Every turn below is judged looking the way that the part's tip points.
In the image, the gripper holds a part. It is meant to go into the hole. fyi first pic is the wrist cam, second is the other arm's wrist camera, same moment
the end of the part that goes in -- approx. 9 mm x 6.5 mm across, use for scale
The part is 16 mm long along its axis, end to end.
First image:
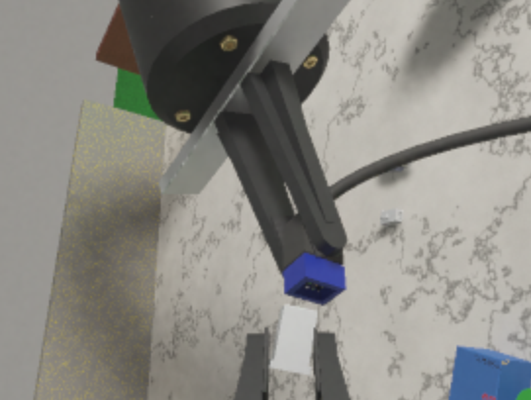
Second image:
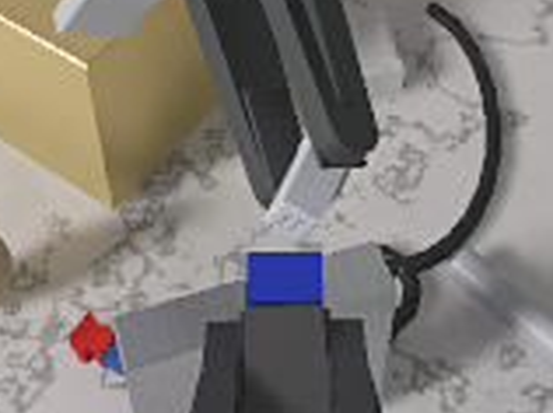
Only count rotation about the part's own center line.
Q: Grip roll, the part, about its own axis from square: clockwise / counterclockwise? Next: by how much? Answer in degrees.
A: Clockwise, 9.1°
